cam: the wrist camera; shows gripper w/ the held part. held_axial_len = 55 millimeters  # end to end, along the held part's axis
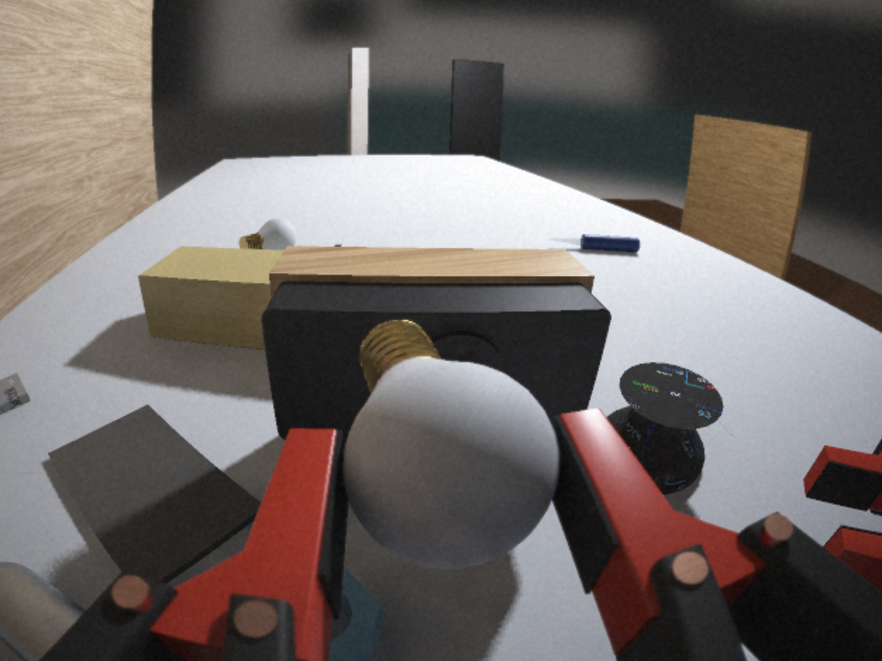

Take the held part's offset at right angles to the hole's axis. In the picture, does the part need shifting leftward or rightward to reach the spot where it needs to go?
It needs shifting rightward.

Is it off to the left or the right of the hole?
left

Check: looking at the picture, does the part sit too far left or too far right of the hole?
Too far left

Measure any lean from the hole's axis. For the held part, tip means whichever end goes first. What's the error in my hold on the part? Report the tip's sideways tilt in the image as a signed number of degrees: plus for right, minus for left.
-13°

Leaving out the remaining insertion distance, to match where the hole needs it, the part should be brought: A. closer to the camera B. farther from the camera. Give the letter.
B

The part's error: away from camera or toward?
Toward the camera.

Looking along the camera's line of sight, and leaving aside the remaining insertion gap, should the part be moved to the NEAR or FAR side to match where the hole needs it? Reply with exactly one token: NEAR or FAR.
FAR

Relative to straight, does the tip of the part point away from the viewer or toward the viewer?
toward

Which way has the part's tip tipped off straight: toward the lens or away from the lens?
Toward the lens, by 3°.

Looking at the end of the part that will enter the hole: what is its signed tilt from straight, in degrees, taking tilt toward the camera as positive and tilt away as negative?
3°
